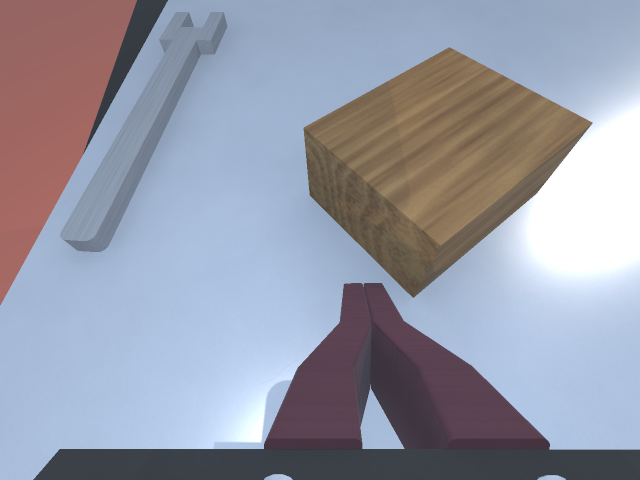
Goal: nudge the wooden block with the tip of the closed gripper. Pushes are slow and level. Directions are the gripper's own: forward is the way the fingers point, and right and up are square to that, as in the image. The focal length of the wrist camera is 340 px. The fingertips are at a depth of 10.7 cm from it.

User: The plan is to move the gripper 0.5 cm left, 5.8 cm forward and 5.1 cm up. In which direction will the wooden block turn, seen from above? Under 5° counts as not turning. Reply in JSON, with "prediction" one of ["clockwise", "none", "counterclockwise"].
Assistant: {"prediction": "clockwise"}

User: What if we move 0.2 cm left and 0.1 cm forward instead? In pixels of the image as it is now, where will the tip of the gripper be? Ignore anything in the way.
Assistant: [356, 311]

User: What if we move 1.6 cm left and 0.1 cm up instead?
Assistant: [313, 312]

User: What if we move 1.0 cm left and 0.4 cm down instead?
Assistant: [331, 323]

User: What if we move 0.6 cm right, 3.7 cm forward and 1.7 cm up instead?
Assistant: [369, 229]

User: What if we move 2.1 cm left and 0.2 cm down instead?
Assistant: [296, 320]
